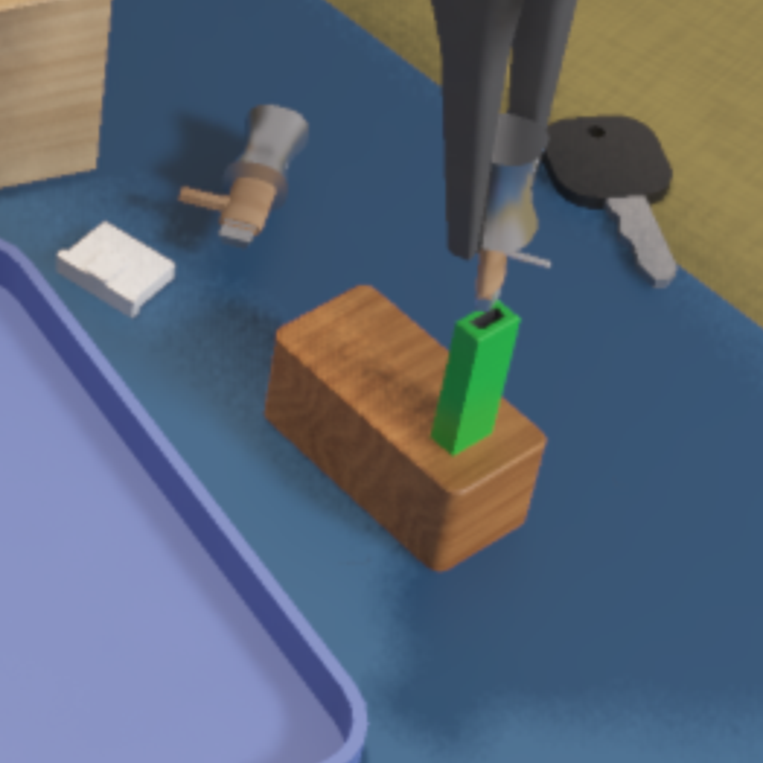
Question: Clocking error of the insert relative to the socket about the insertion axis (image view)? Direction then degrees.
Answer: CCW 25.1 deg
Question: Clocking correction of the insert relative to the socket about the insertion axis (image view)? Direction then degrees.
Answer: CW 25.1 deg
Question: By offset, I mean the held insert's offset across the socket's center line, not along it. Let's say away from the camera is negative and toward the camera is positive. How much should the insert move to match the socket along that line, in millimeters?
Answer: -1 mm
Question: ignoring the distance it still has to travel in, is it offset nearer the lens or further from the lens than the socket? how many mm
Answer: nearer the lens, 1 mm
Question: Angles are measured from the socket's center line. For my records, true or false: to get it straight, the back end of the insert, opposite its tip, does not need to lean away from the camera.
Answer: True
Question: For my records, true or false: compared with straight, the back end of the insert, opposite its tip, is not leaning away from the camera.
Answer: False
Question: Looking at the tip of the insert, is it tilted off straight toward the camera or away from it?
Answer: Toward
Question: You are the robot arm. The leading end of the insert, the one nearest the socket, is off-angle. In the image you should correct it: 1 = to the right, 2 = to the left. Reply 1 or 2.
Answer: 2
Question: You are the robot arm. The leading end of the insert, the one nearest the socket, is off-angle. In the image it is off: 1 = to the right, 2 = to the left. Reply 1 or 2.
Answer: 1
